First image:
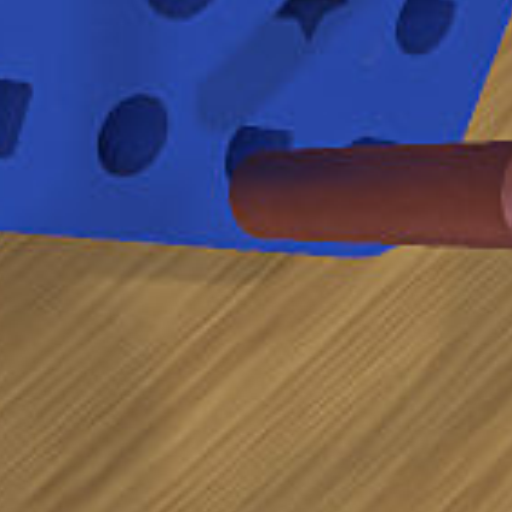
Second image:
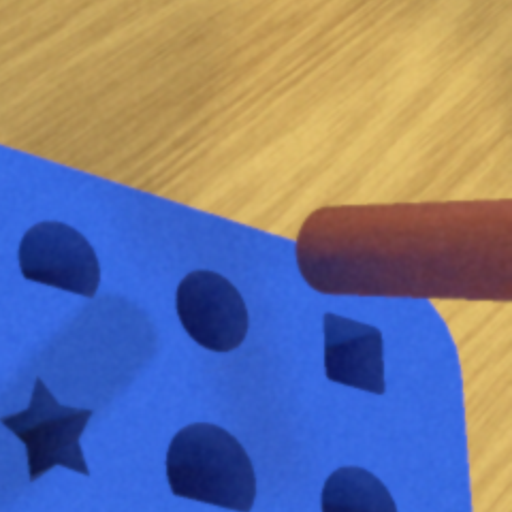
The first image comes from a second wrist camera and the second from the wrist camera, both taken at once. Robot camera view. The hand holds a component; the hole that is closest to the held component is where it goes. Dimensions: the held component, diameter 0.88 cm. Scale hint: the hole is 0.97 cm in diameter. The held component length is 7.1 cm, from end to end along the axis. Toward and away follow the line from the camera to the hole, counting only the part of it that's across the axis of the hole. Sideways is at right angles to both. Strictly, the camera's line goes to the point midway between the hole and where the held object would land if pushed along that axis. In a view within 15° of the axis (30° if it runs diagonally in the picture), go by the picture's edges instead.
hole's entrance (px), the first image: [133, 135]
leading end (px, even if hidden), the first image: [257, 194]
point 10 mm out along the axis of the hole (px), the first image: [195, 166]
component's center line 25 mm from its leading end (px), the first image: [474, 195]
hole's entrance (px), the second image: [212, 310]
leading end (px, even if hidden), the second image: [324, 250]
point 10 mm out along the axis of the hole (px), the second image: [271, 279]
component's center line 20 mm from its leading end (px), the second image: [491, 250]
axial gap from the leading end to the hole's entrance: 19 mm
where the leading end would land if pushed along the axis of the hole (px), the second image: [209, 310]
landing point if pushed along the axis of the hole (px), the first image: [136, 135]
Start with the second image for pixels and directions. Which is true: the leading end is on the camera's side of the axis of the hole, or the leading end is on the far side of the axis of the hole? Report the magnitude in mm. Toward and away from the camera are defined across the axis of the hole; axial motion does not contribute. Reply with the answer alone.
0 mm
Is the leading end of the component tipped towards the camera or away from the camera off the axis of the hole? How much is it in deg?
away, 8°
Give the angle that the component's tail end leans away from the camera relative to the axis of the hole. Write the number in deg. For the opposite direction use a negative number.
-8
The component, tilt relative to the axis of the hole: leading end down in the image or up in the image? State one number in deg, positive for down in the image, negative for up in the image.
-19
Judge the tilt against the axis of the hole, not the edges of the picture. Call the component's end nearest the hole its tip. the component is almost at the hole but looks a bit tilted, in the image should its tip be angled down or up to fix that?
its tip should be angled down.
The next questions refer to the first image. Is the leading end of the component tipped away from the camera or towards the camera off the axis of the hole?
away
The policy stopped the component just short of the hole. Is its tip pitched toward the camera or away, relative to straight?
Its tip is pitched away from the camera.
